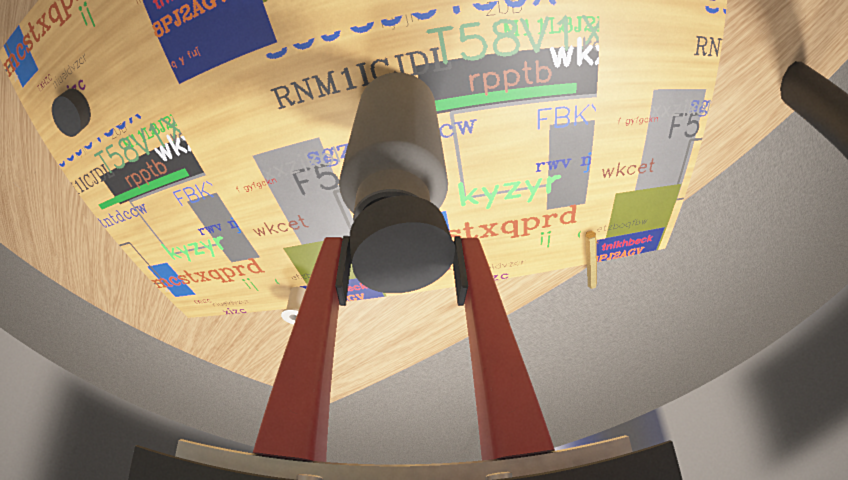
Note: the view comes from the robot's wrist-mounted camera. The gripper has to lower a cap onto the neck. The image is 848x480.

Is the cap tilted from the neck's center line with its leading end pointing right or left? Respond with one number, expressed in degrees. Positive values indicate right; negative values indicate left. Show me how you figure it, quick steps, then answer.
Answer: Leading end at [398, 233]
10 mm back along its center line: [403, 255]
If it were straight, that would be at [397, 256]
The difference has a component of 5.3 px right
At about 3.18 px/mm, that's 5.3 / 3.18 = 1.7 mm
Its back end leans asin(1.7 / 10) = 10° that way, so its leading end points left
So: -10
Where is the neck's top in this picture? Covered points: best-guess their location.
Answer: [392, 221]
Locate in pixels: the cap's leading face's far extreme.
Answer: [397, 265]
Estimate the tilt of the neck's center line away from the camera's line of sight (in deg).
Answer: 42 degrees
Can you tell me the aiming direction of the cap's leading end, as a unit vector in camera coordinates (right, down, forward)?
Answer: [-0.21, -0.70, 0.68]
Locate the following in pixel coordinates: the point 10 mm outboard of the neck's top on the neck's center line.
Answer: [391, 242]
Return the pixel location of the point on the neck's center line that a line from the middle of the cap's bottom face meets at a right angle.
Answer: [391, 232]
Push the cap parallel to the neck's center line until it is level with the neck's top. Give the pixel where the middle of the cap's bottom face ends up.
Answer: [398, 222]
